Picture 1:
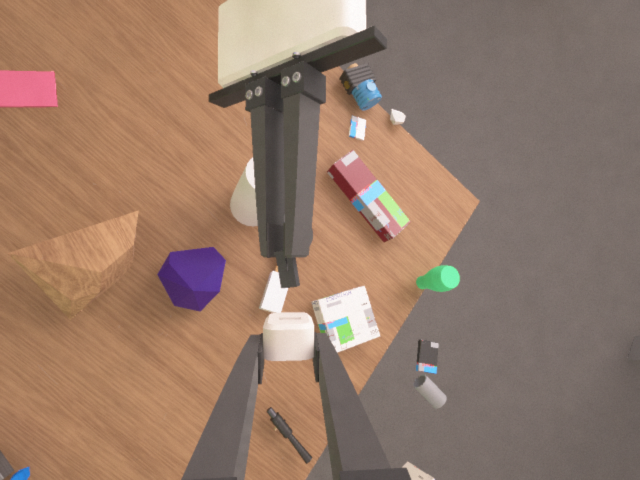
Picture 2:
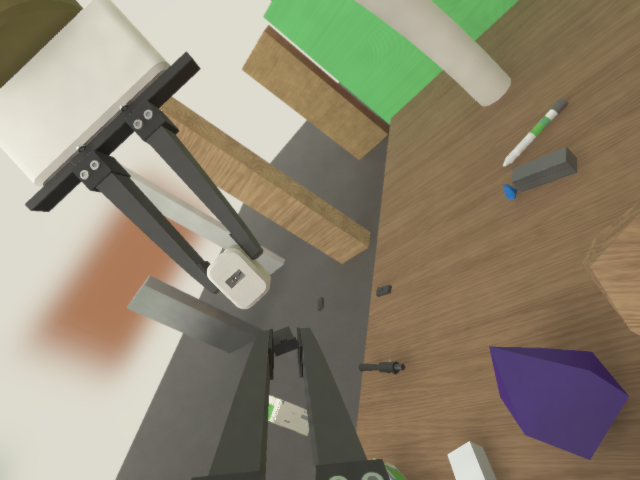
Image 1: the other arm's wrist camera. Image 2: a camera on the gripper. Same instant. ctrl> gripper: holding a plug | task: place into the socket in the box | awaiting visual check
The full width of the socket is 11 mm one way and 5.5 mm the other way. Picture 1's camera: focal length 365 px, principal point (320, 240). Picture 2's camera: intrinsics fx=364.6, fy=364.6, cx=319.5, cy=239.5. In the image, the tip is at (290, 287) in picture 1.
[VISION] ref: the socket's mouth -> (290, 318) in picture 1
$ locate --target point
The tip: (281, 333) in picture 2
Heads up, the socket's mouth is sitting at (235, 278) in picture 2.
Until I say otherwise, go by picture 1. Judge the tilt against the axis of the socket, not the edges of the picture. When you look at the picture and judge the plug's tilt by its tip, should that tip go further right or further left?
The tip should go further left.

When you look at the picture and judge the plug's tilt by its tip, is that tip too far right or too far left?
The tip is too far right.

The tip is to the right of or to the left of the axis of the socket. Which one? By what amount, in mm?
right, 0.3 mm

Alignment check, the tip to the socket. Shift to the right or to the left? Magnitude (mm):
left, 0.3 mm

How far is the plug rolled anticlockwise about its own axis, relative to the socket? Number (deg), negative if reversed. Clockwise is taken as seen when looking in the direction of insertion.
-26

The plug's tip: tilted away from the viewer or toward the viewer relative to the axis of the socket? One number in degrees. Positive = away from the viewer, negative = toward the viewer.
0

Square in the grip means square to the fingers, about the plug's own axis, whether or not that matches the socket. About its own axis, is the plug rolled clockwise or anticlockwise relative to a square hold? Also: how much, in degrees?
anticlockwise, 16 degrees

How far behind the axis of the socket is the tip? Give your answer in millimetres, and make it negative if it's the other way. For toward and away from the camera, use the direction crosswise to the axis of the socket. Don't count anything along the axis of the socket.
37.8

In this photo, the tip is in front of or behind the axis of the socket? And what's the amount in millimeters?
behind, 37.8 mm
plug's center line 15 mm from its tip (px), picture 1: (286, 262)
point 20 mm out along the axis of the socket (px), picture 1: (290, 277)
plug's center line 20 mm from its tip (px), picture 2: (285, 345)
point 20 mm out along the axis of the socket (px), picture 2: (230, 288)
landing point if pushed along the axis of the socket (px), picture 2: (281, 325)
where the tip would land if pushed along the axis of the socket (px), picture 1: (290, 306)

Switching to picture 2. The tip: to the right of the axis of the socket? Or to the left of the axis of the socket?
right

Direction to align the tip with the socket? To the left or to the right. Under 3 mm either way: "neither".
left
